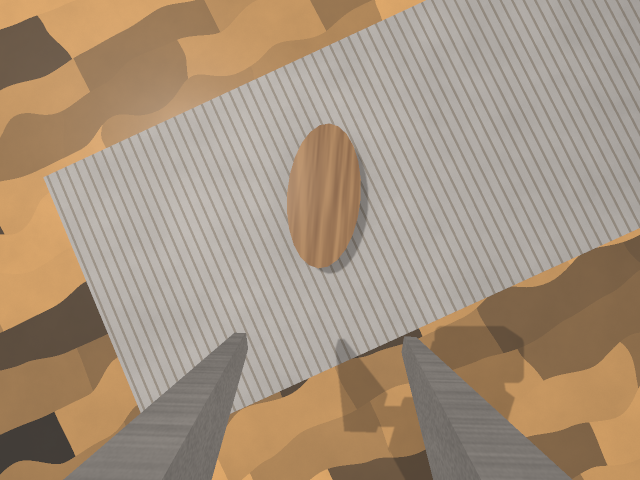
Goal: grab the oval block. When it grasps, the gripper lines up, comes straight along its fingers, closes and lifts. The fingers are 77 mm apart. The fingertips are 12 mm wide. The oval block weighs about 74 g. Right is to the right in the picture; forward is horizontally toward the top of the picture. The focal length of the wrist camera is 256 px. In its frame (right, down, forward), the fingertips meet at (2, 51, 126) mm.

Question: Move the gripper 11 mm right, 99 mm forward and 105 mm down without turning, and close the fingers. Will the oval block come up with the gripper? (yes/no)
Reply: no

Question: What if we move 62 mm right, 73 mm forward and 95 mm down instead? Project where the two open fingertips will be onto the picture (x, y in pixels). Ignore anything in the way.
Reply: (351, 217) and (440, 218)

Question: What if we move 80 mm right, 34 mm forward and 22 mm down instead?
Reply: (395, 268) and (530, 270)

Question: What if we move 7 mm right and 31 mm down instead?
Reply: (273, 322) and (398, 325)

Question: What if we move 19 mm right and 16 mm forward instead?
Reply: (285, 309) and (441, 312)

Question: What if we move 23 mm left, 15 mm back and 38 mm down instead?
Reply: (229, 343) and (348, 346)

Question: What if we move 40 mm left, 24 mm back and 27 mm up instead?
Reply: (122, 426) and (319, 432)

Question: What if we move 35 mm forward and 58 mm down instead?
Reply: (272, 262) and (378, 264)

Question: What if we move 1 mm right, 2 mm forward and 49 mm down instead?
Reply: (270, 312) and (383, 314)
